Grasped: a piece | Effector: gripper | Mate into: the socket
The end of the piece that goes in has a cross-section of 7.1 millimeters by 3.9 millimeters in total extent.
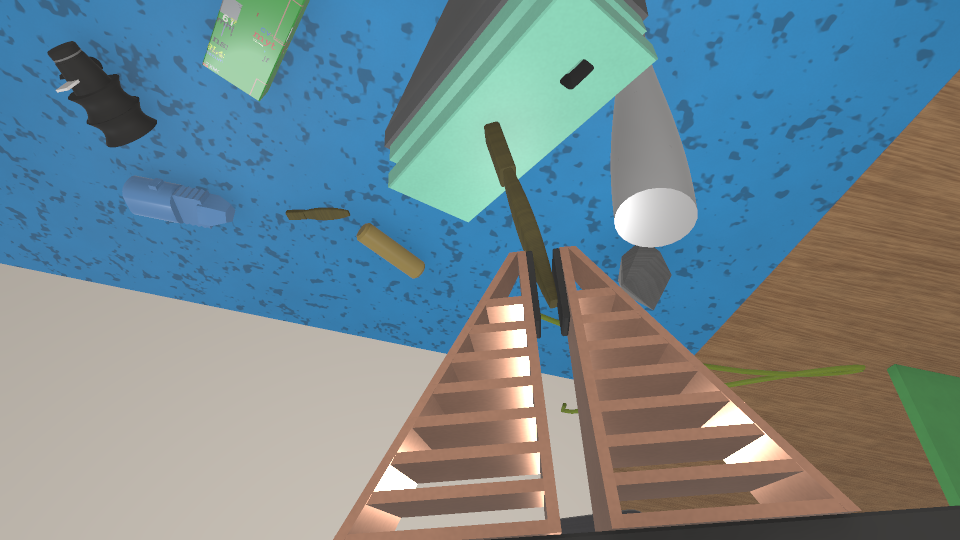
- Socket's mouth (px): [576, 74]
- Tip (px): [492, 132]
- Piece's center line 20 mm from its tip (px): [516, 198]
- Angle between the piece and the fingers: 13 degrees
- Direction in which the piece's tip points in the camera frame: [-0.26, -0.87, 0.43]
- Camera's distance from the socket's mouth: 11.9 cm
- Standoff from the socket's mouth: 0.8 mm
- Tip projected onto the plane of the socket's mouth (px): [492, 130]
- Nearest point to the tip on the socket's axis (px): [577, 77]
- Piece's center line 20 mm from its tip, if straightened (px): [498, 194]
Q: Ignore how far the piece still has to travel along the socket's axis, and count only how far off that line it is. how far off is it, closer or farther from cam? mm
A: farther, 10.0 mm
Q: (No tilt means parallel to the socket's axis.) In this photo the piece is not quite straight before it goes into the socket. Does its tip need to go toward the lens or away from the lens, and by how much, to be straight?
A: Away from the lens, 8°
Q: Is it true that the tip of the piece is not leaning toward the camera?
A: No
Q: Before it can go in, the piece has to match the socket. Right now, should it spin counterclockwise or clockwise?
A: clockwise
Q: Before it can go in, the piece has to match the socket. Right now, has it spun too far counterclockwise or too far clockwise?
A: counterclockwise
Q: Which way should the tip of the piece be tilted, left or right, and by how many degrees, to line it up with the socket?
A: Right, 10 degrees
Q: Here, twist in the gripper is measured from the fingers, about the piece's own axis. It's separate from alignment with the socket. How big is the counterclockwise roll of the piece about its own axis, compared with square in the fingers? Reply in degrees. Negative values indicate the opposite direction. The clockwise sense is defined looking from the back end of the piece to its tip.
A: -1
